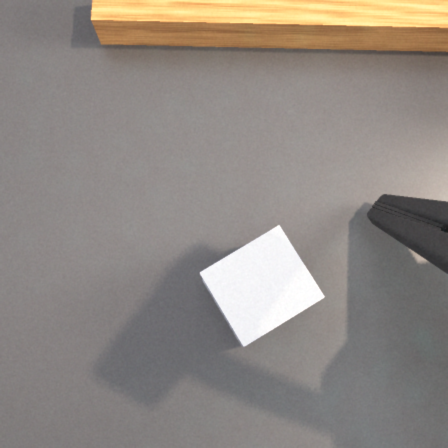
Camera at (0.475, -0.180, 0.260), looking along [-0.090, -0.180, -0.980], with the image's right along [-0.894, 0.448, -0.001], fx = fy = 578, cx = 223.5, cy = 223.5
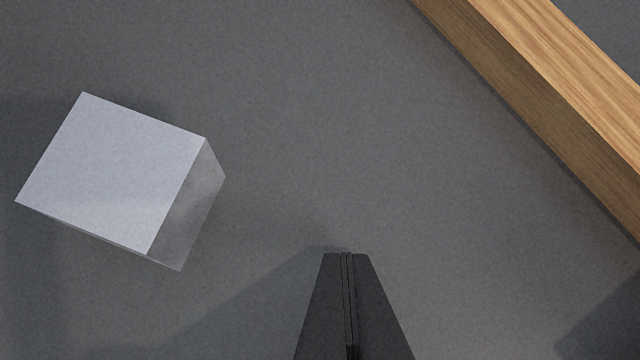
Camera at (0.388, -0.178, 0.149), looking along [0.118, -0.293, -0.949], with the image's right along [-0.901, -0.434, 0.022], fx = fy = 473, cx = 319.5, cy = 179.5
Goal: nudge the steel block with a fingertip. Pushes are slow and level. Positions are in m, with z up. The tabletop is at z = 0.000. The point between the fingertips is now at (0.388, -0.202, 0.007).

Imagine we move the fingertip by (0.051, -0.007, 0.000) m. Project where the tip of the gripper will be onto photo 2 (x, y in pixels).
(208, 171)

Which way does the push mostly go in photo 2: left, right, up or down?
left

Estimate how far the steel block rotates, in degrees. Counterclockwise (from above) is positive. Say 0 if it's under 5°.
6
